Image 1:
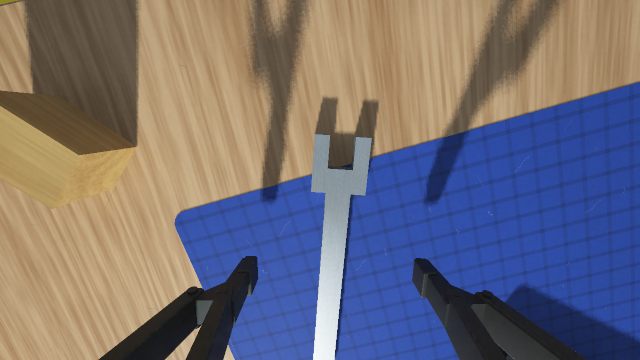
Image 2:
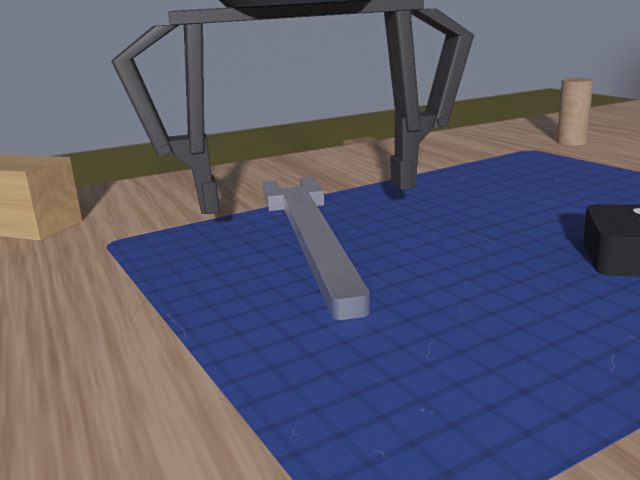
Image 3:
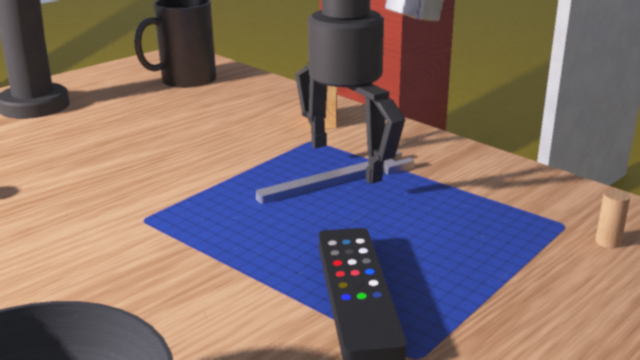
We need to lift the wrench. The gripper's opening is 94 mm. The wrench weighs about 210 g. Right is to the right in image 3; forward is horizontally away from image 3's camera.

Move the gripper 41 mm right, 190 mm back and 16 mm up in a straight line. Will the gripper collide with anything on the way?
No
